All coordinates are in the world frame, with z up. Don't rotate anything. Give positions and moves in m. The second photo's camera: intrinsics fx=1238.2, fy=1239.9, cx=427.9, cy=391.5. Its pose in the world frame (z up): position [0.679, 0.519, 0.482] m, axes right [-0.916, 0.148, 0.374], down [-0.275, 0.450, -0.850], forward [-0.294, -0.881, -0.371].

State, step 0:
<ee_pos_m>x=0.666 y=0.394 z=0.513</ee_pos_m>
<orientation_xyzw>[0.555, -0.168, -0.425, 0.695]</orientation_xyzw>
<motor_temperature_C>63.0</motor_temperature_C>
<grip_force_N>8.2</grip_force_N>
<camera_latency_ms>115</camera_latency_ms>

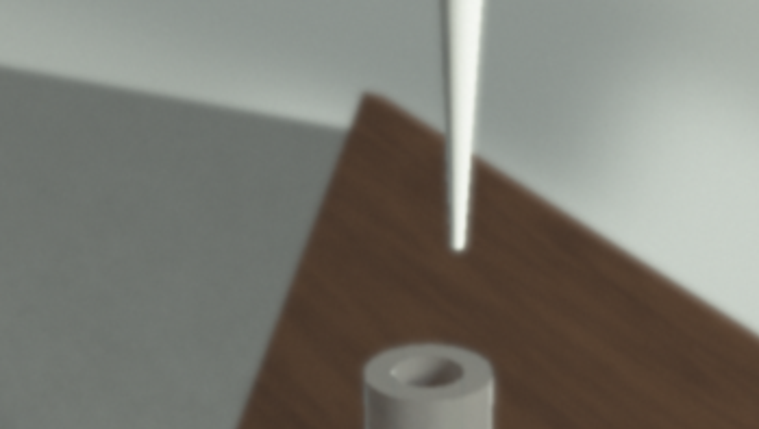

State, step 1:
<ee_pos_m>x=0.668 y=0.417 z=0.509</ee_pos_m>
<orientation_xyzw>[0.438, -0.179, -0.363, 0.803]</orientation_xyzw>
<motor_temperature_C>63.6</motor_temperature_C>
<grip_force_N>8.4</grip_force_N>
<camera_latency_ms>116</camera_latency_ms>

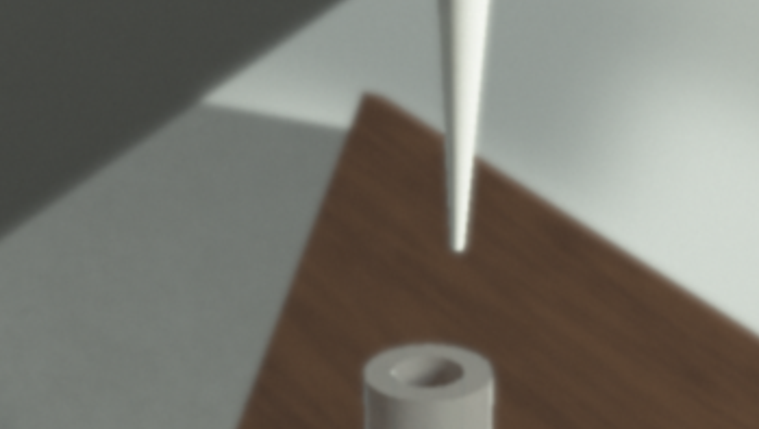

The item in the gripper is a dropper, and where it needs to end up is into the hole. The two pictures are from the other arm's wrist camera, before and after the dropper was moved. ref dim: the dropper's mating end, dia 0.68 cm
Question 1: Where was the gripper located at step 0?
x=0.666 y=0.394 z=0.513
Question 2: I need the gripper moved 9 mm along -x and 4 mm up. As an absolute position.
x=0.659 y=0.417 z=0.513
